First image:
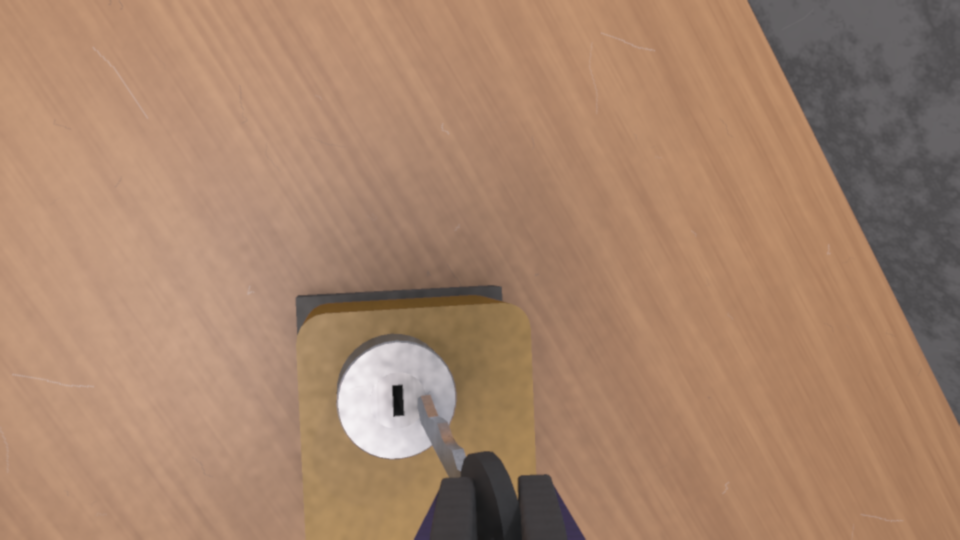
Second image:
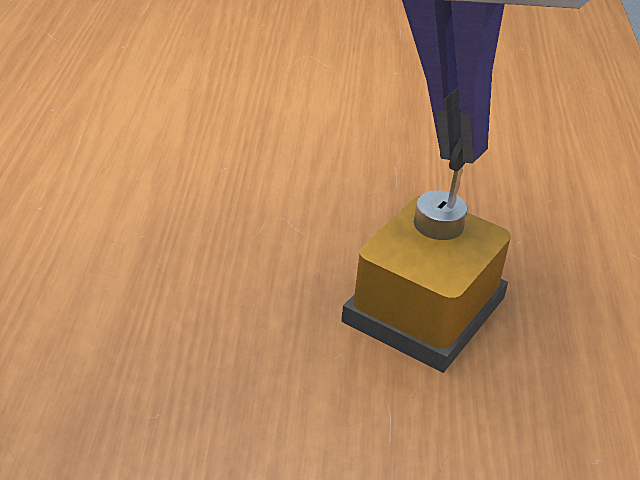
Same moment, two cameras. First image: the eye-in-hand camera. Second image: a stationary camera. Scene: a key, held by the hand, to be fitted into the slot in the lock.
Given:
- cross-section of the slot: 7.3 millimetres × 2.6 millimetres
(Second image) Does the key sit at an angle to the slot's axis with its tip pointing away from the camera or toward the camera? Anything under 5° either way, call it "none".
away
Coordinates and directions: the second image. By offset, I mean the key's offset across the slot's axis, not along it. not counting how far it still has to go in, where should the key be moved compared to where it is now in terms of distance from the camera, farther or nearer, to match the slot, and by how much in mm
farther, 2.5 mm
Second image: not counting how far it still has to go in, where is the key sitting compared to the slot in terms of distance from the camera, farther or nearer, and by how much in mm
nearer, 2.5 mm
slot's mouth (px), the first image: (398,400)
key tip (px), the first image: (422,402)
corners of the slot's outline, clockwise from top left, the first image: (391,385), (403,384), (404,415), (393,416)
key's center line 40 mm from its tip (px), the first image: (480,506)
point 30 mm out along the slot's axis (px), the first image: (413,438)
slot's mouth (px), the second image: (442,204)
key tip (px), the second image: (450,206)
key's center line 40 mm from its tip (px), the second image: (461,156)
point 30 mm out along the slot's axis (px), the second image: (450,158)
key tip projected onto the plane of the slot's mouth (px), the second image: (450,209)
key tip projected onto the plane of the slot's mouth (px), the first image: (421,400)
